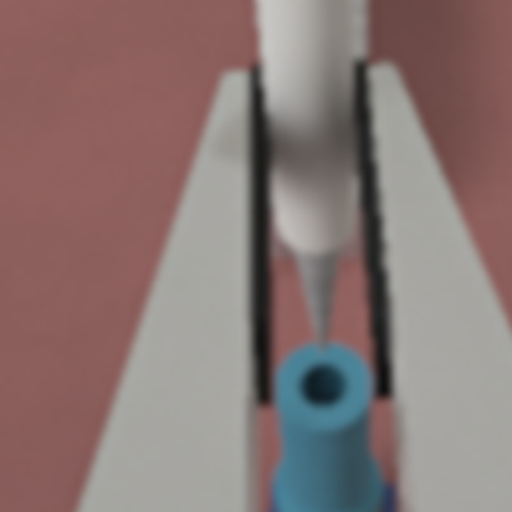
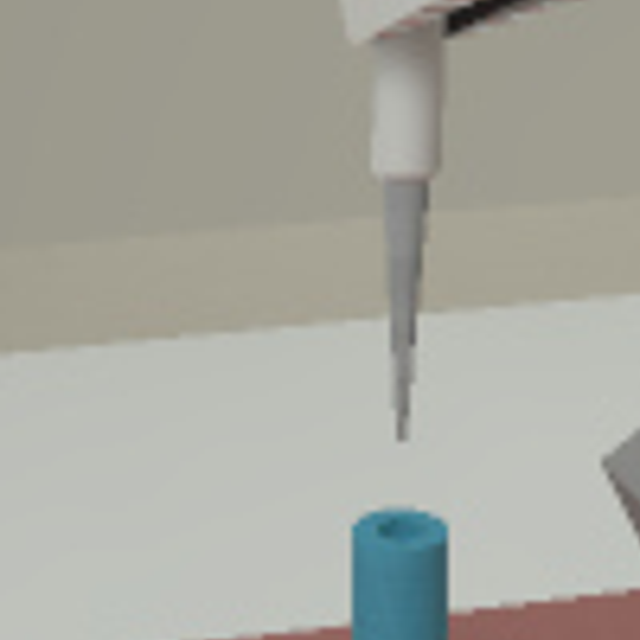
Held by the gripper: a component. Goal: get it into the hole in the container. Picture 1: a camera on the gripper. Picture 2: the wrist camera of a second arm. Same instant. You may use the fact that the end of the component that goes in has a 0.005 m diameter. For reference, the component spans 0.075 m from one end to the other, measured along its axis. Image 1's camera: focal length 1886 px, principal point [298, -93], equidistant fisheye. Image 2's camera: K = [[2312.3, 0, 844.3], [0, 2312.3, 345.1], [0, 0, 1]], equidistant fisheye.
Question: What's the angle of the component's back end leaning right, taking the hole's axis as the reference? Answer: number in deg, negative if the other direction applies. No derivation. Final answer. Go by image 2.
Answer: 0
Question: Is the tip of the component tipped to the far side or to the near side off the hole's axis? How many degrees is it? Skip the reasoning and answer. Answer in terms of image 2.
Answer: 0 degrees
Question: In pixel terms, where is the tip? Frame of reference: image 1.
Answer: [322, 347]
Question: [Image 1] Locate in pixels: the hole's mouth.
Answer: [323, 385]
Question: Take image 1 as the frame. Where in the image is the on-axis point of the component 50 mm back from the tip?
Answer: [311, 115]
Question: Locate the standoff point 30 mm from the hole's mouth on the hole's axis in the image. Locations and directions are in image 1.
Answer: [318, 272]
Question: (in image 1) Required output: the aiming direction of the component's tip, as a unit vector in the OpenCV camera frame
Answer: [0.03, 0.59, 0.81]
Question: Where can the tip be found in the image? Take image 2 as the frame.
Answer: [401, 439]
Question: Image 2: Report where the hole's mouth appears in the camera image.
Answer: [400, 529]
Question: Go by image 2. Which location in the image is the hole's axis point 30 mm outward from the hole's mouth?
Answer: [404, 271]
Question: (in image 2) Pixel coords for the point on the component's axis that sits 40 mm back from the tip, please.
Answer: [409, 80]
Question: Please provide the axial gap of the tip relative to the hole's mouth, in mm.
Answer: 11 mm
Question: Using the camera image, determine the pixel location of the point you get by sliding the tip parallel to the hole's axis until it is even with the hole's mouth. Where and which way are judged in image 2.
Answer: [400, 528]
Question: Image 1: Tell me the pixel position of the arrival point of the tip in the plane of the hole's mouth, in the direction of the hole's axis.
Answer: [324, 384]
